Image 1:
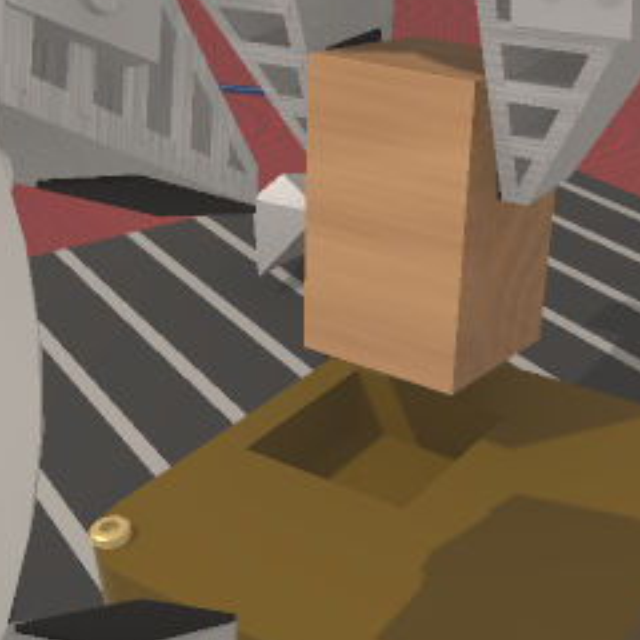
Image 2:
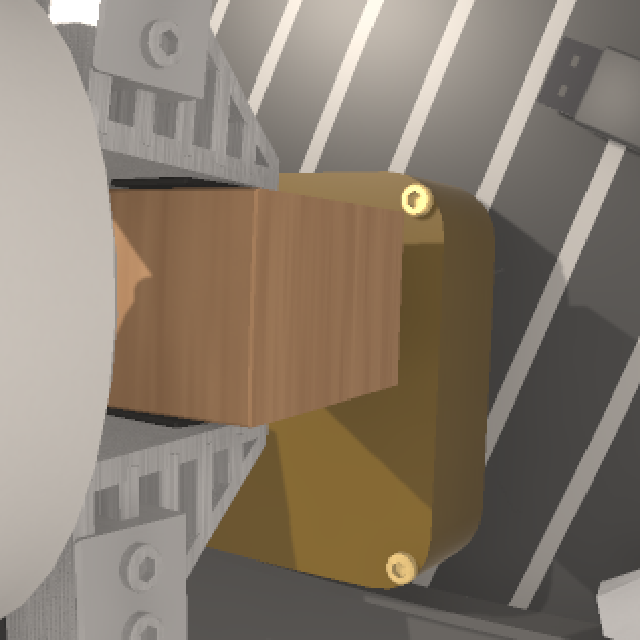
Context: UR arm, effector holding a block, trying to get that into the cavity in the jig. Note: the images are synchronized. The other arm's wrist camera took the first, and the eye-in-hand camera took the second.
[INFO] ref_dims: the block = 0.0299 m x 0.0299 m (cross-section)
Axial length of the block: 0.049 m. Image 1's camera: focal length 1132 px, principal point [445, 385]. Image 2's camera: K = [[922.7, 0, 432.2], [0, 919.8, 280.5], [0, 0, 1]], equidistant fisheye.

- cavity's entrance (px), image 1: [378, 432]
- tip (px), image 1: [424, 344]
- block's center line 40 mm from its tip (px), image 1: [438, 116]
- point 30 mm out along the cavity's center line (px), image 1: [371, 272]
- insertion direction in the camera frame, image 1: [0.01, 0.86, 0.50]
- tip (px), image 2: [323, 294]
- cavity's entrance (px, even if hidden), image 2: [293, 288]
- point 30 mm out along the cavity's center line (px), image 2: [193, 288]
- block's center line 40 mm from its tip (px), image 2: [196, 300]
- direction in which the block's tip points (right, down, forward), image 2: [0.34, -0.01, 0.94]
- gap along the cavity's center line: 11 mm
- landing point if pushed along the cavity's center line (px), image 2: [354, 294]
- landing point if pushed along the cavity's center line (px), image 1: [425, 397]
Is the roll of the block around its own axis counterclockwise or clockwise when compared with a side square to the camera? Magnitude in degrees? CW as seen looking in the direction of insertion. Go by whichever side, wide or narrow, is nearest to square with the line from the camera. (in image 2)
clockwise, 5°
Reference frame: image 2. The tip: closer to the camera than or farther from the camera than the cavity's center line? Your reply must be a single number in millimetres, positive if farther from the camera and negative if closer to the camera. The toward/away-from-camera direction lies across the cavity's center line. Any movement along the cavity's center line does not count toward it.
-14
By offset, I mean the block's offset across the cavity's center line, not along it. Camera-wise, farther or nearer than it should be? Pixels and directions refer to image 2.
Nearer
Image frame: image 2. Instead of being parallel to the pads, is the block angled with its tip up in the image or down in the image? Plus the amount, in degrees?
up, 1°
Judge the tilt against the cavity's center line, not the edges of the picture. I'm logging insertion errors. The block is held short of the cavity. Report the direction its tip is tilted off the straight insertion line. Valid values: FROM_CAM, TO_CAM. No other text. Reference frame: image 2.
FROM_CAM
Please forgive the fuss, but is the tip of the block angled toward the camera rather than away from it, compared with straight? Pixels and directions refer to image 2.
No
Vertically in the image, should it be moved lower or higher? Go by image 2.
Higher
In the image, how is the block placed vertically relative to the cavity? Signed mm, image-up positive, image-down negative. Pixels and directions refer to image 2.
-1 mm
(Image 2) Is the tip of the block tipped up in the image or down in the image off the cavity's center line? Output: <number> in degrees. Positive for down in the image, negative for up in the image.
-1
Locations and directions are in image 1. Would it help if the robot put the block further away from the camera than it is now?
No
